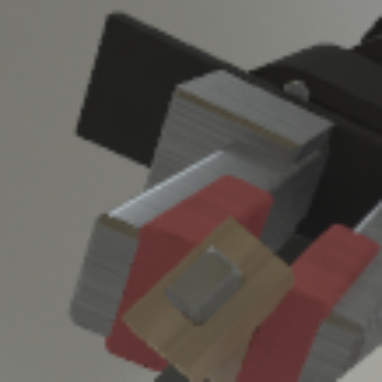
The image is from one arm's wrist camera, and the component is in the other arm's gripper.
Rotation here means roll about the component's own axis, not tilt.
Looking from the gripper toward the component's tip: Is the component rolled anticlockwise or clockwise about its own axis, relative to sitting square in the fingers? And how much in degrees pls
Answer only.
18 degrees anticlockwise

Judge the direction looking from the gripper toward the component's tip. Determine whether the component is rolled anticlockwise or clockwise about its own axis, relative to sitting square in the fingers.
Anticlockwise
